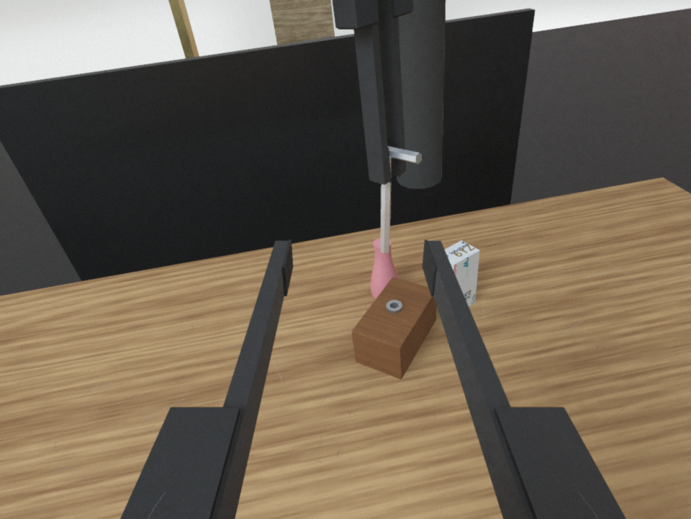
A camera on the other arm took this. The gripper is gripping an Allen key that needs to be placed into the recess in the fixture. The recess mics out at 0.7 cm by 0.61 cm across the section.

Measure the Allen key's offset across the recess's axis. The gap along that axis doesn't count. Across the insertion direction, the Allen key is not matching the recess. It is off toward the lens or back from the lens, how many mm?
Toward the lens, 4.6 mm.

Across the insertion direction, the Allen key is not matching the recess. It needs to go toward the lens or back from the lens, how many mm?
Back from the lens, 4.6 mm.

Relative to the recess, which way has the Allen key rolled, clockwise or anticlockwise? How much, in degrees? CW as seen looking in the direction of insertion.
Hard to tell from this view: somewhere between 27 deg clockwise and 13 deg anticlockwise. A closer look or another angle would help.

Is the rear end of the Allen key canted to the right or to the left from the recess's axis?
right

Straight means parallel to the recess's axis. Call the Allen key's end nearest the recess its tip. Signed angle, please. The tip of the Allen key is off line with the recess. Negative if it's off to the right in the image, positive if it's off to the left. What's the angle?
4°

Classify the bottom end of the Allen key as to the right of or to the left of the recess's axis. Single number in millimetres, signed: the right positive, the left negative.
-4.3

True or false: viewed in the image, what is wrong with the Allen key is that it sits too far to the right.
False

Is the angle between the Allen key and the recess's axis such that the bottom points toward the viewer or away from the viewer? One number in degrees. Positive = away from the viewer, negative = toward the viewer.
-9
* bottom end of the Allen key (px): (384, 251)
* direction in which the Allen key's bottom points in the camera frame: [0.02, 0.88, 0.47]
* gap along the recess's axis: 52.3 mm
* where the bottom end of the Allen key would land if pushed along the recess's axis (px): (388, 309)
